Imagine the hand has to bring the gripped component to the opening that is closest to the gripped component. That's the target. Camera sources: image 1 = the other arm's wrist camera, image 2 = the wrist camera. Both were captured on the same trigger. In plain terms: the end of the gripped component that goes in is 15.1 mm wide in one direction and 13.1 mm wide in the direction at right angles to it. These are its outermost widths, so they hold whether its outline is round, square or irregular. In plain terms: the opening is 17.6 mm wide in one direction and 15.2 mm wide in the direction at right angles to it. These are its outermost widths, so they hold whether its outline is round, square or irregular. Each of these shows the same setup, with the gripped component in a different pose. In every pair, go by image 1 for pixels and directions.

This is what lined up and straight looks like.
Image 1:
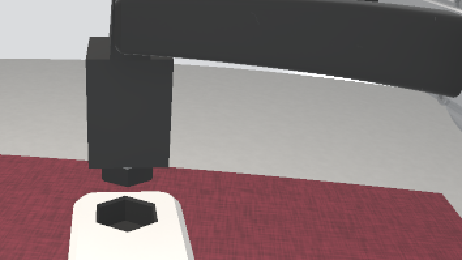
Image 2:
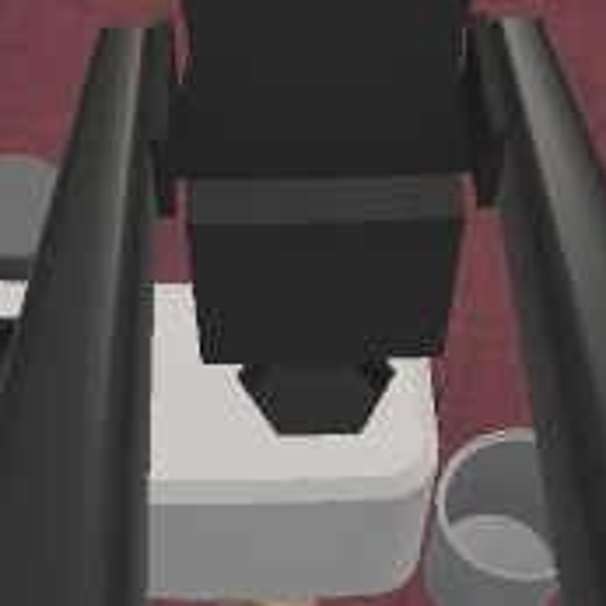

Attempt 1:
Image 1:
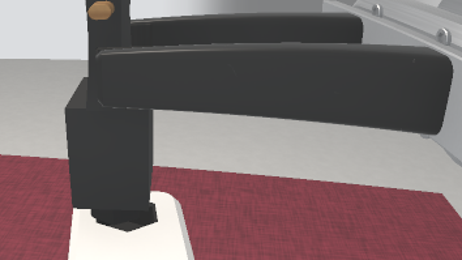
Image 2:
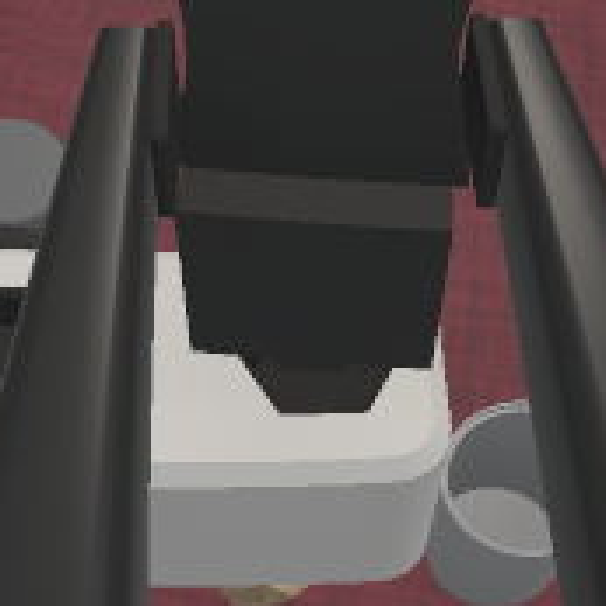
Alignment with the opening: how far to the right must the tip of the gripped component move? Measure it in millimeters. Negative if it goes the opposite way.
+3
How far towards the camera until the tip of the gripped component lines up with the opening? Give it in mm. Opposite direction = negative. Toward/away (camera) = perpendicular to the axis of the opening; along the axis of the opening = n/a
0
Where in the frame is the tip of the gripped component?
[116, 211]
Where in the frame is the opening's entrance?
[126, 212]
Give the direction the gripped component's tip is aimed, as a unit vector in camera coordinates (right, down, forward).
[0.01, 0.86, 0.50]

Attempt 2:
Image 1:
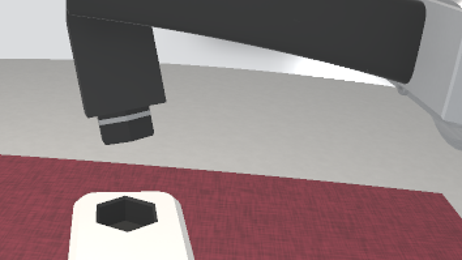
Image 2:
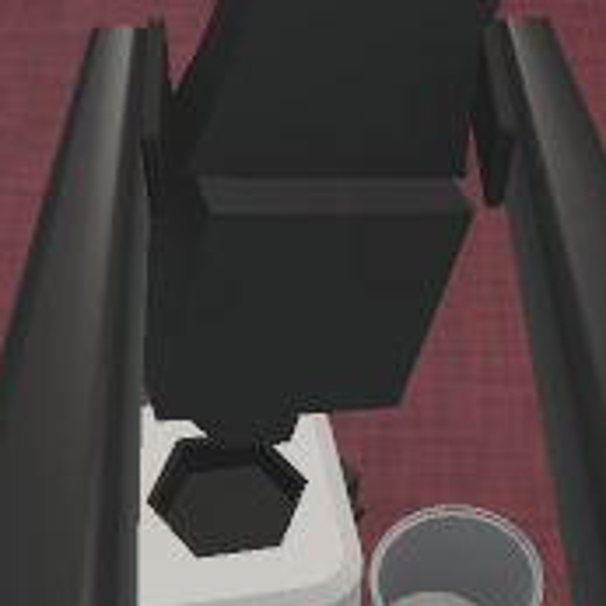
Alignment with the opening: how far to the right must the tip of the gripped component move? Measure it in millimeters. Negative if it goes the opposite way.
0
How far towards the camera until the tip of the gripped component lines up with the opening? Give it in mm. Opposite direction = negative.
+2
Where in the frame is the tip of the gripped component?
[127, 138]
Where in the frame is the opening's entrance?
[126, 212]
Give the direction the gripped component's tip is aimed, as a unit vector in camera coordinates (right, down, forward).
[0.19, 0.95, 0.24]
